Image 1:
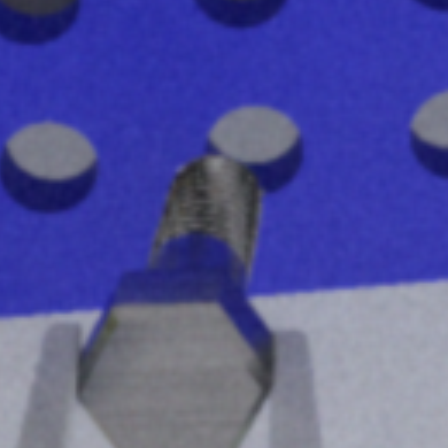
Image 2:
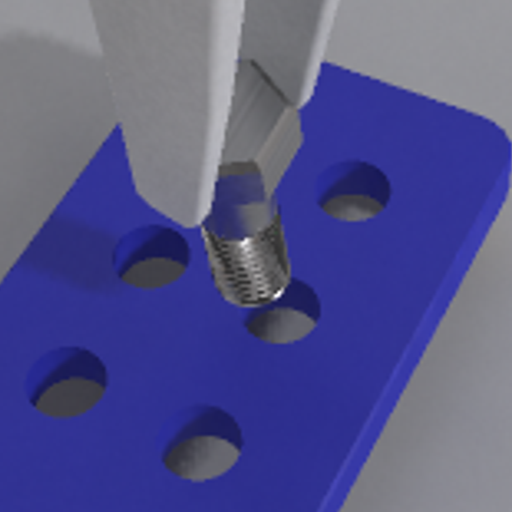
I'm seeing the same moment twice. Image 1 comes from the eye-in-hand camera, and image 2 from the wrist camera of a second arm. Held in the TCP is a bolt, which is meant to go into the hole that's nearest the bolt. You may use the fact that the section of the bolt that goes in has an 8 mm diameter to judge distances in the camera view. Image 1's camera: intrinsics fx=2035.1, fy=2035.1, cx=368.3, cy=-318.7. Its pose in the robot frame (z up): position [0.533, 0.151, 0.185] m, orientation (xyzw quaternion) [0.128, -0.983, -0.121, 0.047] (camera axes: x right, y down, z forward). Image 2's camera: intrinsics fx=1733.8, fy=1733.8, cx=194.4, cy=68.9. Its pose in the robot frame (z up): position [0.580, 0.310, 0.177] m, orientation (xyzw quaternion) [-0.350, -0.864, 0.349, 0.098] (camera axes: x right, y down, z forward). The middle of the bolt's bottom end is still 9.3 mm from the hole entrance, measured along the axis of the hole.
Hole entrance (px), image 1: (254, 151)
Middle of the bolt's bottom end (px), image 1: (216, 195)
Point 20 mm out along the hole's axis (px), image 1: (256, 274)
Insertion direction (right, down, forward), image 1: [-0.06, -0.25, 0.97]
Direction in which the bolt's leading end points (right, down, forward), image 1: [0.04, -0.24, 0.97]
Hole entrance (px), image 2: (280, 309)
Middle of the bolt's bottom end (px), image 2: (252, 275)
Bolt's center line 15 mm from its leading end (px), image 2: (234, 194)
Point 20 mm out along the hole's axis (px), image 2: (272, 192)
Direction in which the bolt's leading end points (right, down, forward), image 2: [0.14, 0.61, 0.78]
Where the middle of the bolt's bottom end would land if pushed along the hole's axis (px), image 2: (256, 327)
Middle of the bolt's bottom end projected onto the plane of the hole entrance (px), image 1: (217, 142)
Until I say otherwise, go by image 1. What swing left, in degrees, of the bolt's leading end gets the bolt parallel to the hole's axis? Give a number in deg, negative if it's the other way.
6
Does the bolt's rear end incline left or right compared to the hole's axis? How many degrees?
6 deg left
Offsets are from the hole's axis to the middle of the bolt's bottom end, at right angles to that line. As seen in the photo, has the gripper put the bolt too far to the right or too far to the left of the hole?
It has put it too far to the left.
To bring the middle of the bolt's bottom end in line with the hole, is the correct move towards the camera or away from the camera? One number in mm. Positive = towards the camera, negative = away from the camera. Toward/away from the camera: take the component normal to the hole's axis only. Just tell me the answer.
-1
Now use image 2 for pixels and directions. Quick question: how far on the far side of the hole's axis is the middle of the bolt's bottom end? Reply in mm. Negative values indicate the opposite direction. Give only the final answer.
-2
